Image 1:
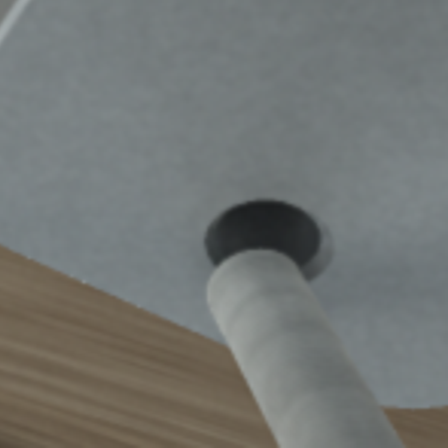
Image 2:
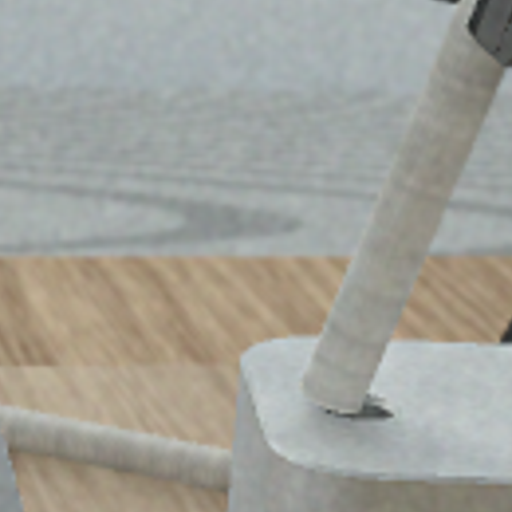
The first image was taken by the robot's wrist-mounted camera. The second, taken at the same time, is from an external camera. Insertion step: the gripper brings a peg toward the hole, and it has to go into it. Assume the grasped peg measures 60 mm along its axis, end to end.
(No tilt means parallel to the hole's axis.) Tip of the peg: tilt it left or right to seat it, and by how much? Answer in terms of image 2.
Right by 15.9°
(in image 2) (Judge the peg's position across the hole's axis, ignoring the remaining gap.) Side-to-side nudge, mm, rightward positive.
2.5 mm
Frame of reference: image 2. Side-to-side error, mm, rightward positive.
-2.5 mm
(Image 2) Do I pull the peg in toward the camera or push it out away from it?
Push it out away from the camera, 1.0 mm.
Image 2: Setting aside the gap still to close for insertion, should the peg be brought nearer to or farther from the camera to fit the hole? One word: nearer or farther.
farther
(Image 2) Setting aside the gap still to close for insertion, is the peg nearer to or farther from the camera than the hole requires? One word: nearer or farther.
nearer
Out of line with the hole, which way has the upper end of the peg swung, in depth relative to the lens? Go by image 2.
Toward the lens
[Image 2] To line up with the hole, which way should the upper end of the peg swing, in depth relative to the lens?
Away from the lens
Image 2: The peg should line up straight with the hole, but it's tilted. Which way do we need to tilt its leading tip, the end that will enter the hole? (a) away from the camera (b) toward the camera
b
